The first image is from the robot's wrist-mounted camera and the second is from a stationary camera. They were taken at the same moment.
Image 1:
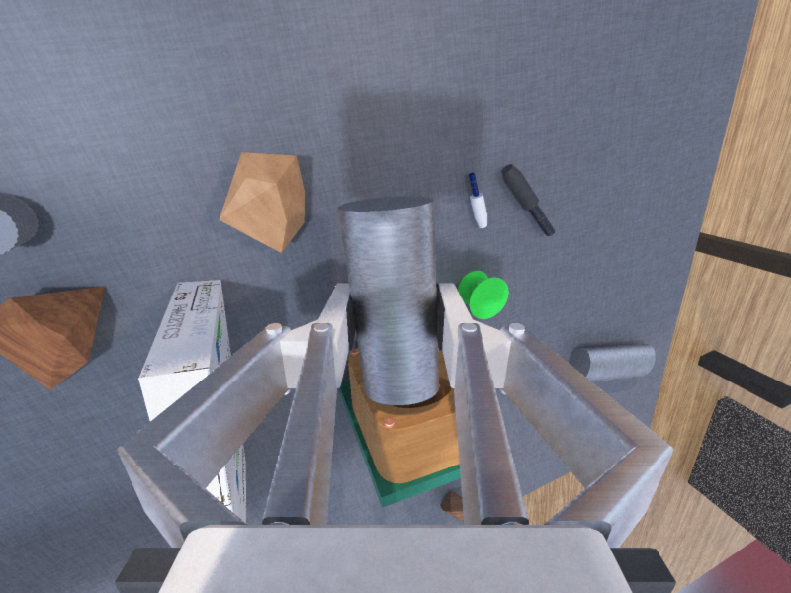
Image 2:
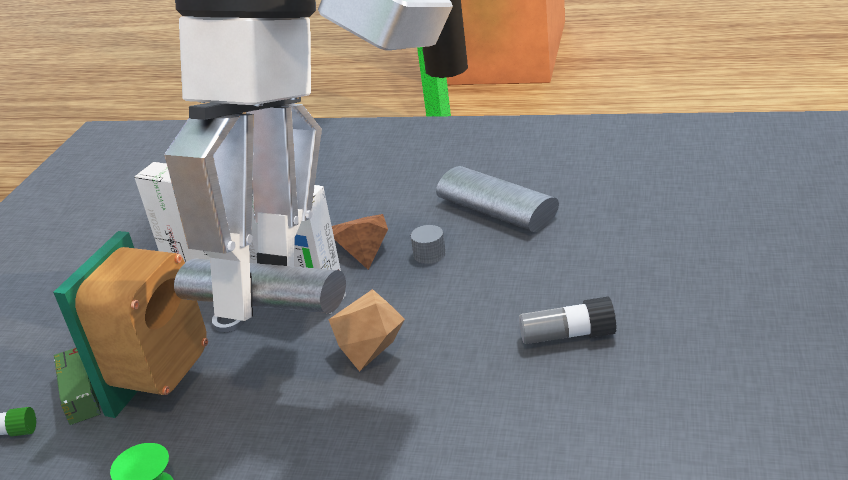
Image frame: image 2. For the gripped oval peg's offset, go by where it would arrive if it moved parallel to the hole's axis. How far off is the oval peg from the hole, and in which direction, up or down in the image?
15.1 mm up
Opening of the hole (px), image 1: [418, 390]
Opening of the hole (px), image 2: [164, 303]
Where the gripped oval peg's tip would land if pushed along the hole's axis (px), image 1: [402, 409]
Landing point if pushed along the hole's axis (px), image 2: [171, 276]
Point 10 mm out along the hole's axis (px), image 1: [418, 374]
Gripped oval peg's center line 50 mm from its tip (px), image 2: [274, 286]
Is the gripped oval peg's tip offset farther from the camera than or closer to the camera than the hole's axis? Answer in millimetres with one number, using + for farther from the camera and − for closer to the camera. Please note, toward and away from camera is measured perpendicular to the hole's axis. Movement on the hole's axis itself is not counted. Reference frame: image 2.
3.0
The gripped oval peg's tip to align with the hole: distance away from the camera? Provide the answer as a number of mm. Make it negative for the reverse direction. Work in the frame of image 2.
-3.0
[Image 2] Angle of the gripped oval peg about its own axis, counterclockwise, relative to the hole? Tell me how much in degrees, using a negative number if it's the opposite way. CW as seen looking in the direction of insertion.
-21
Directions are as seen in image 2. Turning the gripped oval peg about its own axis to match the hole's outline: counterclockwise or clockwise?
Counterclockwise
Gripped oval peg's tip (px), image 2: [191, 278]
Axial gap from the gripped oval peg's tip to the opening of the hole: 12.5 mm
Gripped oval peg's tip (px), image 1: [402, 388]
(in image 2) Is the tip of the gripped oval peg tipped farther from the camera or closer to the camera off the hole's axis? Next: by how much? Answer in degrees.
Closer, 2 degrees
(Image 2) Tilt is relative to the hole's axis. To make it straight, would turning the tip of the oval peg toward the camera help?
No
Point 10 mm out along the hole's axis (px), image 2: [179, 305]
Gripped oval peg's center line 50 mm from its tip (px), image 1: [393, 288]
